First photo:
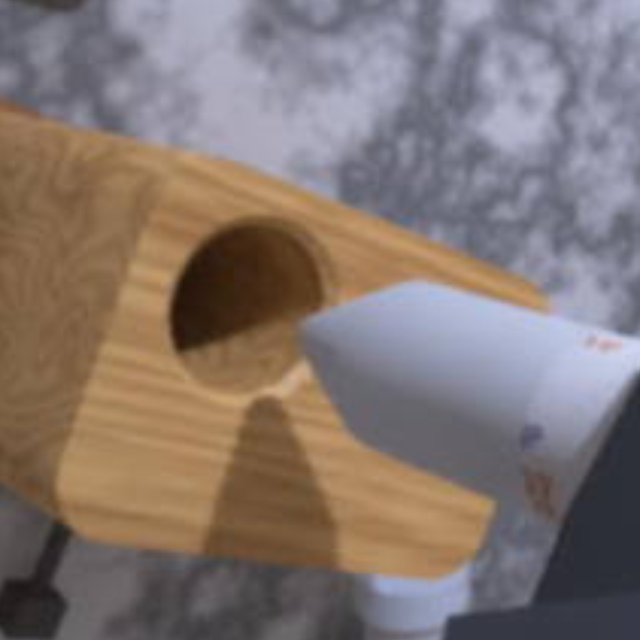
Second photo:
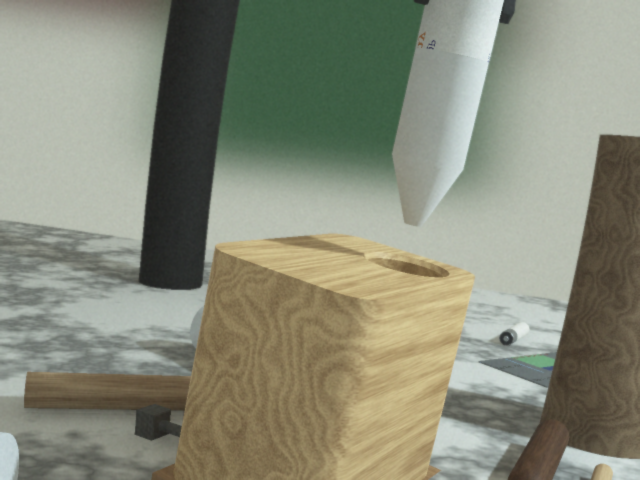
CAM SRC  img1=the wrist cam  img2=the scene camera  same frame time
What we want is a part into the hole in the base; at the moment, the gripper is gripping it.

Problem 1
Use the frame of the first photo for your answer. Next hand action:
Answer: It's lined up and straight, so guide it straight in.
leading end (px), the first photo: (314, 334)
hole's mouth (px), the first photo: (256, 312)
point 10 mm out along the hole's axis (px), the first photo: (290, 324)
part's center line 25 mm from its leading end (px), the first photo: (410, 368)
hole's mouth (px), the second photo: (406, 264)
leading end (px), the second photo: (412, 224)
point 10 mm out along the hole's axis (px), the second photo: (411, 238)
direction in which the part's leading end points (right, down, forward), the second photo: [-0.20, 0.96, 0.18]
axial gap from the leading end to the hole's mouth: 15.7 mm
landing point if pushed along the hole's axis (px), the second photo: (403, 263)
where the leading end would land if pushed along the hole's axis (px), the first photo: (260, 316)

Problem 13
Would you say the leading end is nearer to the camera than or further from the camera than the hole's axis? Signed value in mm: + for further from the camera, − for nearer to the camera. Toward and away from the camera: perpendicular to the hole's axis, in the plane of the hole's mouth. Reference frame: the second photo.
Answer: -0.8
